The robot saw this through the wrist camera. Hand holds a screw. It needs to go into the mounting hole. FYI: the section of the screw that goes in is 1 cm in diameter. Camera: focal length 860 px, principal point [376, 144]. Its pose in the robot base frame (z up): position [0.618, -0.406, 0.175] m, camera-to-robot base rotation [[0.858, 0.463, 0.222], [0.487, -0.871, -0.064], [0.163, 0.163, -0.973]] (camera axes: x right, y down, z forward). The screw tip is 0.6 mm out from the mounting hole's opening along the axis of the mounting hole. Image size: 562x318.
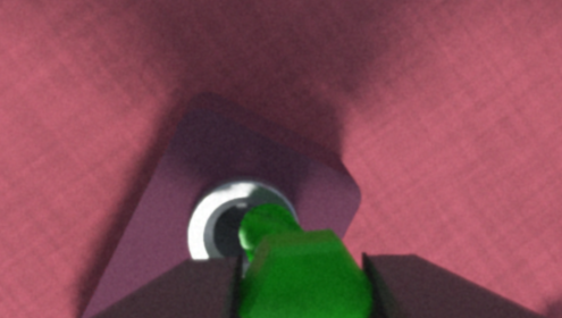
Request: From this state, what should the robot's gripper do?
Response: Swing the screw's tail end 5° left, pivoting on its tip. Move the screw 4 mm left and 1 mm away from the camera. Then slide it straight in.
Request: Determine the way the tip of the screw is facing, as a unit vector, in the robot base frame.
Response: [-0.06, -0.07, -1.00]
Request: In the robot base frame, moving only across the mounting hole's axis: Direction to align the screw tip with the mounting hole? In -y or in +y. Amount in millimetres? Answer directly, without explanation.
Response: 3 mm -y
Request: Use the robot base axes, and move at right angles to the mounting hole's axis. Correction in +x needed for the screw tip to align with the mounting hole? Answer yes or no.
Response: no
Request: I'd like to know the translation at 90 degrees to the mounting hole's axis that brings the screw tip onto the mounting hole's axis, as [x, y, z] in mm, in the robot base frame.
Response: [-3.0, -3.0, 0.0]
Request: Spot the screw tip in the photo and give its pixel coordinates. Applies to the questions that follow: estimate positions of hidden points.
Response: [267, 230]
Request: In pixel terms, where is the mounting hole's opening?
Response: [244, 236]
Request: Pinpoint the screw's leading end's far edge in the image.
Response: [270, 256]
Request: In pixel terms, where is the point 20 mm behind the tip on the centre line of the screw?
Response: [284, 259]
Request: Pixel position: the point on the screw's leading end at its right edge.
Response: [294, 226]
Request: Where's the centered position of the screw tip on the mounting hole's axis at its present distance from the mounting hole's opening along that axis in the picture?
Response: [244, 237]
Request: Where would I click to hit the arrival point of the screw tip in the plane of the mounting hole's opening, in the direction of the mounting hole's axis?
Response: [267, 229]
